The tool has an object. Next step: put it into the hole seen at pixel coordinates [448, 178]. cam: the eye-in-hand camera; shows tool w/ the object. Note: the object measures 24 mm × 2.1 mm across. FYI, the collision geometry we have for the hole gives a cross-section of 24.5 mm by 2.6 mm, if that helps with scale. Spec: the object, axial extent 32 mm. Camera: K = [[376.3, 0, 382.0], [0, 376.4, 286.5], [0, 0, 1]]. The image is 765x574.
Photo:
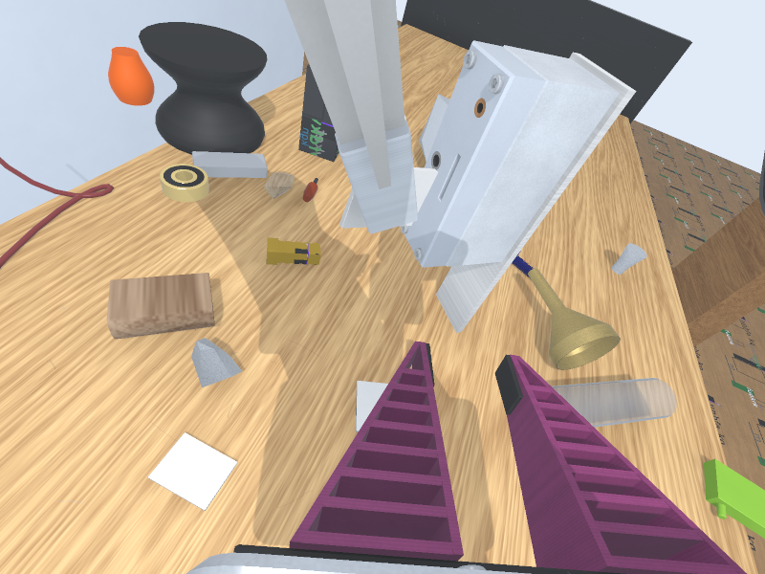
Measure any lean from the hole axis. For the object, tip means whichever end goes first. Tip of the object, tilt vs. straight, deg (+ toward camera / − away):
-12°
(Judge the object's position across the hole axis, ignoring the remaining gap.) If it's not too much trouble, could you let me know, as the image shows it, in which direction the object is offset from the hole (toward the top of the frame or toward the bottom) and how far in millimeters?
Toward the bottom of the frame, 8 mm
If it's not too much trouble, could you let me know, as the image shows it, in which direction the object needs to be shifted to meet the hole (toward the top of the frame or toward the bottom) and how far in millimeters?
Toward the top of the frame, 8 mm
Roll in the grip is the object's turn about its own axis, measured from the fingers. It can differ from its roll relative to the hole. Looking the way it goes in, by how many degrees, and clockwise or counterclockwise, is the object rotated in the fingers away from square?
It's rotated 20° counterclockwise away from square.
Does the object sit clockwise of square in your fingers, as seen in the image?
No
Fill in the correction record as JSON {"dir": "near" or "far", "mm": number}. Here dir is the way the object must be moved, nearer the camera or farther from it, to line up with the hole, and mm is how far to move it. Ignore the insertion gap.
{"dir": "far", "mm": 30}
